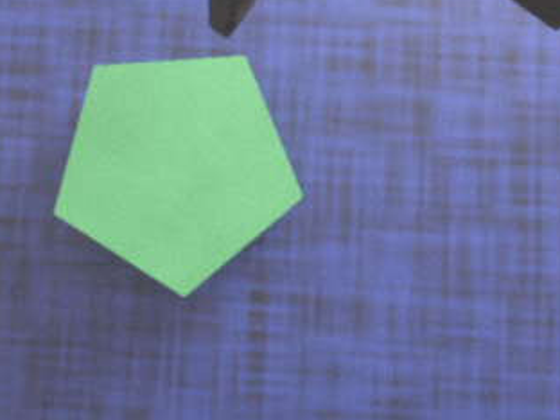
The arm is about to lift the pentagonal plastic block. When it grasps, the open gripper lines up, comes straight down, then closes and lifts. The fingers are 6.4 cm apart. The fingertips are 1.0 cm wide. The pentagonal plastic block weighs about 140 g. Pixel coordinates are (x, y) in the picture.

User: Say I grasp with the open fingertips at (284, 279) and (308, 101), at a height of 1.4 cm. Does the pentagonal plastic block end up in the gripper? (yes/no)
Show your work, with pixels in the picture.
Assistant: Way in: clear.
The fingers overlap it by 2.3 cm from their tips.
They meet a corner or a slope.
That's too steep for friction to hold.
Answer: no
